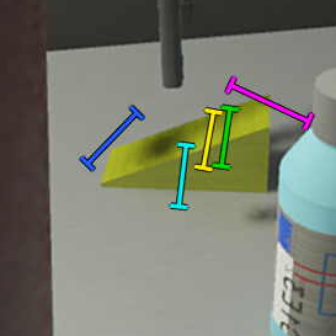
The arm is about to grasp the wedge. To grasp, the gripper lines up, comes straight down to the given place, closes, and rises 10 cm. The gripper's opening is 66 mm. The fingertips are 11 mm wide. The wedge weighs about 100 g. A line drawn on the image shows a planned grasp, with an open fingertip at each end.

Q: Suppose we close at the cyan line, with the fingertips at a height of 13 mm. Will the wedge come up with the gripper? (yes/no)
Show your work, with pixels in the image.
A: Open fingertips: (178, 206) and (186, 145)
Way in: a finger hits the wedge at (193, 125).
Answer: no
